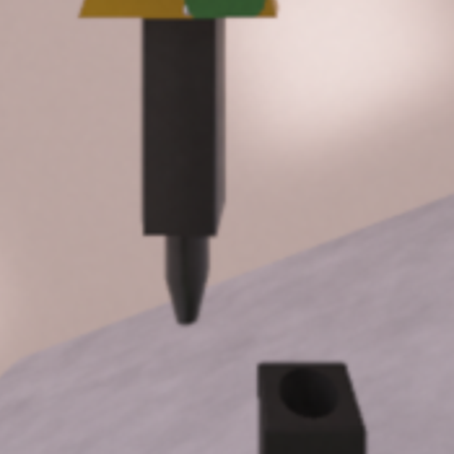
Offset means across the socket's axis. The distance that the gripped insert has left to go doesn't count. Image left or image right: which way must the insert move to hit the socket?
Image right
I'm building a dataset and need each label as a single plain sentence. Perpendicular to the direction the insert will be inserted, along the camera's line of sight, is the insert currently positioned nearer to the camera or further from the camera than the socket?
It is positioned further from the camera.
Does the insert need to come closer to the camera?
Yes.
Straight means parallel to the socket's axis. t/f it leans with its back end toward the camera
false
